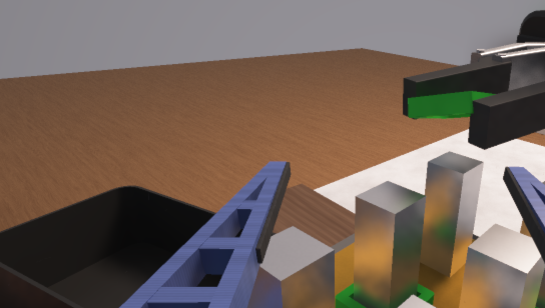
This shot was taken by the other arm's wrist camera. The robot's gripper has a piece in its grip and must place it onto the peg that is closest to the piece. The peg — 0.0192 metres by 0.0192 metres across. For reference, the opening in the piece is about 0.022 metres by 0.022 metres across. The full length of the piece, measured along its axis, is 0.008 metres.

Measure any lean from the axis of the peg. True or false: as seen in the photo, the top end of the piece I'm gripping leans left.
True

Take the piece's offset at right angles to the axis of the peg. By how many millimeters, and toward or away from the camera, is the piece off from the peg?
4.1 mm toward the camera.

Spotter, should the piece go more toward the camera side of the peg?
No

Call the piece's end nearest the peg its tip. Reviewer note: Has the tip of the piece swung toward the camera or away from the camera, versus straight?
The tip has swung 18° toward the camera.

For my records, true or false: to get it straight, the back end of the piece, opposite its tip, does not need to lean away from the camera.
True

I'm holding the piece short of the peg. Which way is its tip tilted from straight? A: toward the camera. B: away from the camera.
A

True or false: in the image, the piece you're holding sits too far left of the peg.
True

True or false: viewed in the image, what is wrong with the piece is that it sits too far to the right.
False

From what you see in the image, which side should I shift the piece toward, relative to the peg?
The right
